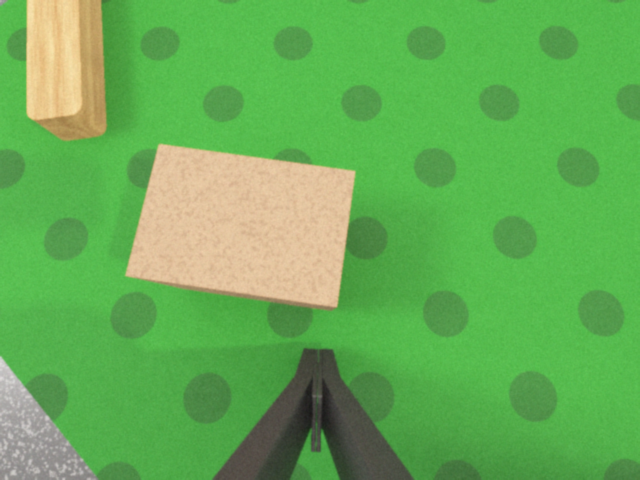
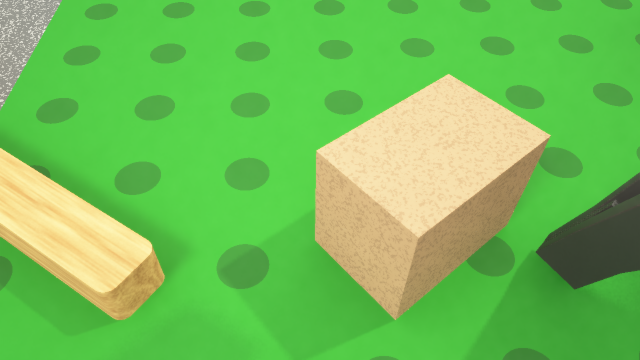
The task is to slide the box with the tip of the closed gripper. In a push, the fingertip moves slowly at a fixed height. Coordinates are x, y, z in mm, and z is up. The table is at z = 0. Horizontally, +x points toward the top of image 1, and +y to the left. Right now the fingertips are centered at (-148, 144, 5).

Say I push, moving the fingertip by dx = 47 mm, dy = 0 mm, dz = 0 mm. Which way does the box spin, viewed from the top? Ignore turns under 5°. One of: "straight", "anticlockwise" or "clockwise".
anticlockwise

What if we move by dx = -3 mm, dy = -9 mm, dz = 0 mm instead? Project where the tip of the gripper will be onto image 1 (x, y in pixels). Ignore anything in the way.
(338, 378)

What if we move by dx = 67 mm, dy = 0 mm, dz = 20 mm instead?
(317, 200)
